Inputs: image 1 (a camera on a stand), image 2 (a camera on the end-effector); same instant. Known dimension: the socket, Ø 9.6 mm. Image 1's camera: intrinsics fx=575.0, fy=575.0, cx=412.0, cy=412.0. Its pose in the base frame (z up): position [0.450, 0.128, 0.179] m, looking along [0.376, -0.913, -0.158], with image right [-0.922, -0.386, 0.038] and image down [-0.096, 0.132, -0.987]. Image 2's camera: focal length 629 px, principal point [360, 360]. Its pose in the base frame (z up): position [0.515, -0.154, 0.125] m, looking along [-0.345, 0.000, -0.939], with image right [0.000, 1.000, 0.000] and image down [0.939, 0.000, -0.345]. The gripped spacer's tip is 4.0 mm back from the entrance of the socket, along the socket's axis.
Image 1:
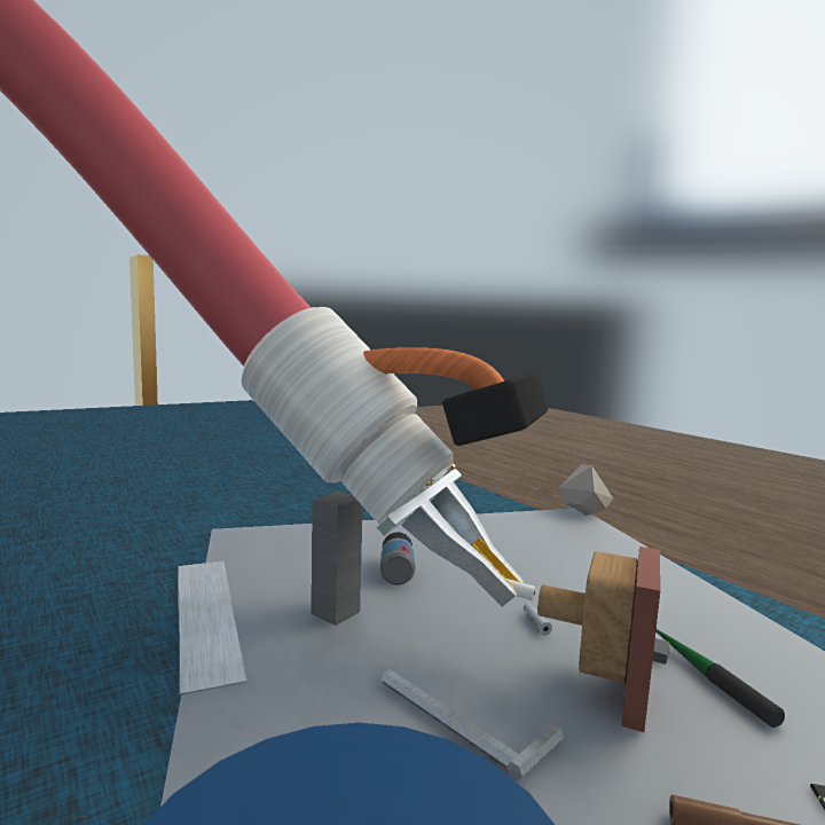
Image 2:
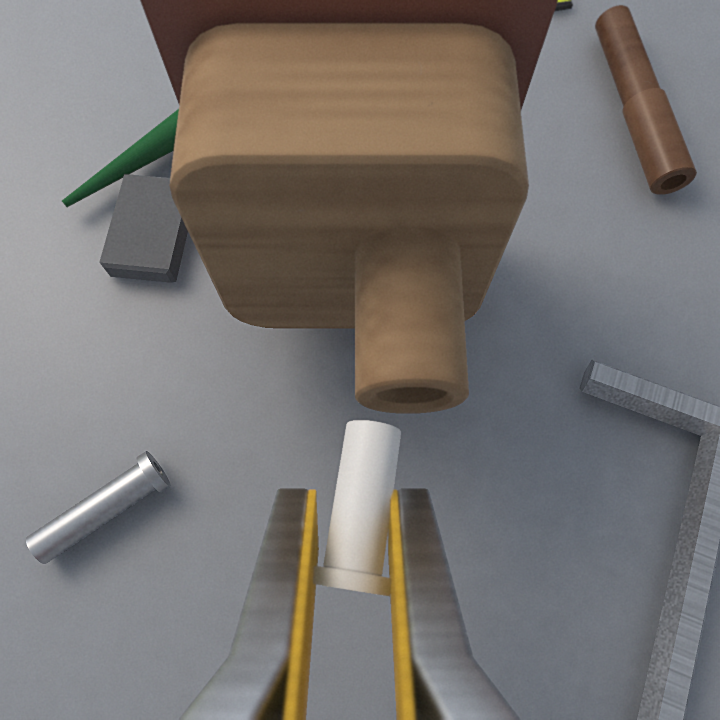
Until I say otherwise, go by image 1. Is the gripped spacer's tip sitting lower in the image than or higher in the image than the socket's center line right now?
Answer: Higher

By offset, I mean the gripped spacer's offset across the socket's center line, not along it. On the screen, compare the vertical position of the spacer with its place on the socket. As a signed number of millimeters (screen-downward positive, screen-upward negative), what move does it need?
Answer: +2.2 mm
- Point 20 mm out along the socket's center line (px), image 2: [416, 555]

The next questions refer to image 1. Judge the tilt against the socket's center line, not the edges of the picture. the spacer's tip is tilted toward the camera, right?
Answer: yes
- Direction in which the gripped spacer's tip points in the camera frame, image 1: [0.85, 0.12, -0.51]
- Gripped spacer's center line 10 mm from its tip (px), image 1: [515, 588]
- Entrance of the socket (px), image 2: [411, 399]
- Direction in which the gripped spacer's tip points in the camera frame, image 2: [0.15, -0.93, 0.34]

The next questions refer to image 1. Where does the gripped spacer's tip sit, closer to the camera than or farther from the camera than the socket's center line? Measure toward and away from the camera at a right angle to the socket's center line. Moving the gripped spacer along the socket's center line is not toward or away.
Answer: Farther

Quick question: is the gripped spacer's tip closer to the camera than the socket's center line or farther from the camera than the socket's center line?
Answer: Farther

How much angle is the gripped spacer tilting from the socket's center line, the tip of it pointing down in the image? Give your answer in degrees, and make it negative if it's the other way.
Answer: +3.9

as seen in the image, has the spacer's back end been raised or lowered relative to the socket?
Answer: it's been raised.
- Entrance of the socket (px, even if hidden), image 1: [540, 599]
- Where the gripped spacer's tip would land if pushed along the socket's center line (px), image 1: [542, 595]
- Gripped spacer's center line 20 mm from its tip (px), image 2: [350, 587]
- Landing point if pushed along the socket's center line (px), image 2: [373, 399]
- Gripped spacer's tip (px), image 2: [373, 428]
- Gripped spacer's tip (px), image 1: [534, 594]
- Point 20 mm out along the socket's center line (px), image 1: [501, 591]

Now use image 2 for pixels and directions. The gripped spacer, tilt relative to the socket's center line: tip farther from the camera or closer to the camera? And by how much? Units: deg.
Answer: Farther, 0.6 degrees

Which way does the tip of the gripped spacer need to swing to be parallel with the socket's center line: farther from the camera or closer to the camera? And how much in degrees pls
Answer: Closer, 0.6 degrees
